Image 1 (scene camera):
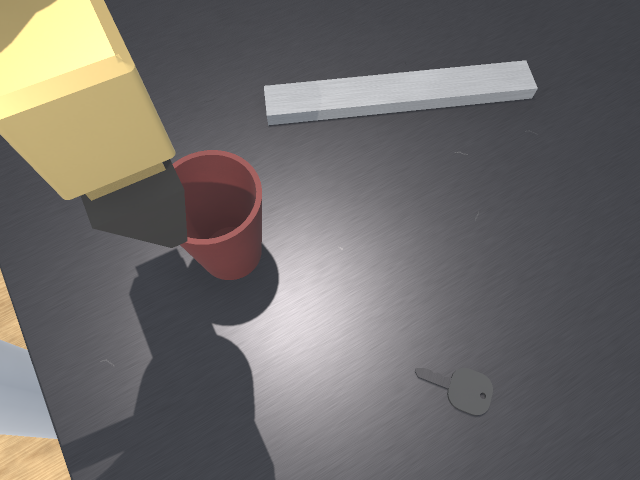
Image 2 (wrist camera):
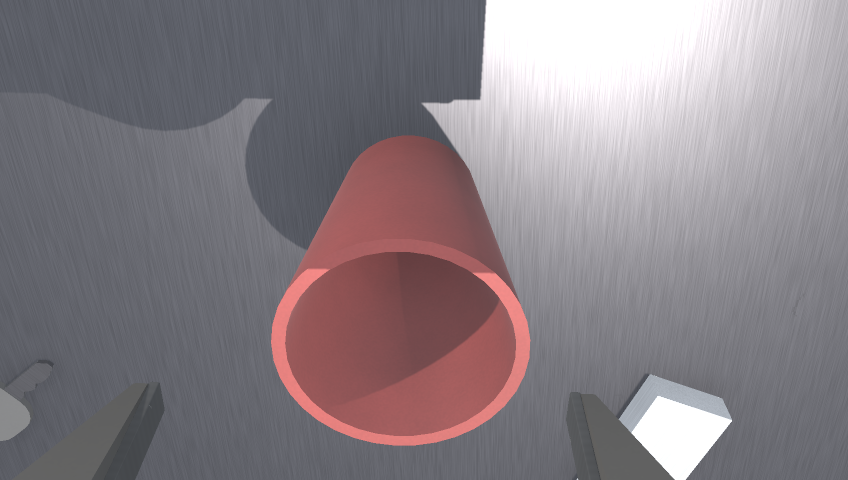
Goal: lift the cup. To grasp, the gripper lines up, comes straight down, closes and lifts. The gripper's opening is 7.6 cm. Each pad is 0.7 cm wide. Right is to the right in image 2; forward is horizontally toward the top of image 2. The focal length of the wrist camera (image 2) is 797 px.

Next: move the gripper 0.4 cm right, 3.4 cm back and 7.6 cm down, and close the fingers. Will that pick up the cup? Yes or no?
Yes

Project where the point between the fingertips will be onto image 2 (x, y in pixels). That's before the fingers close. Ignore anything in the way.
[402, 312]

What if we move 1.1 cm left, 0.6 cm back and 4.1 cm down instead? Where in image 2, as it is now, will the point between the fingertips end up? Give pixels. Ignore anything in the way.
[332, 303]

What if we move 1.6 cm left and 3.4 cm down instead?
[305, 296]

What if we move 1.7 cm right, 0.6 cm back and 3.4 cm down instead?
[452, 319]

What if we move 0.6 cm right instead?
[395, 400]
